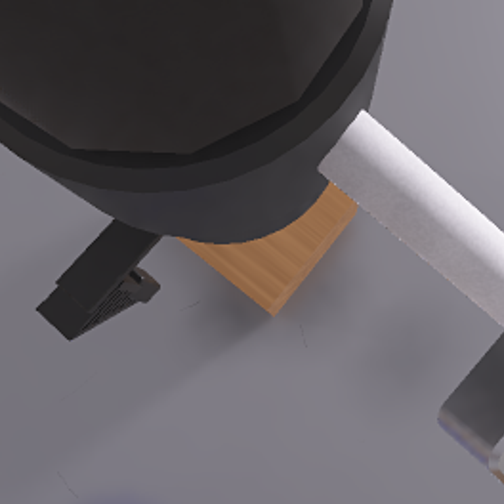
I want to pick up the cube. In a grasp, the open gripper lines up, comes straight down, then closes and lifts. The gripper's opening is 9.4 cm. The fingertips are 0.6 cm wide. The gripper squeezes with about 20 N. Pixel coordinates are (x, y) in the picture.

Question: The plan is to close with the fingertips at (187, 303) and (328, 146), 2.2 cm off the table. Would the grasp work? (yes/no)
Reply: yes
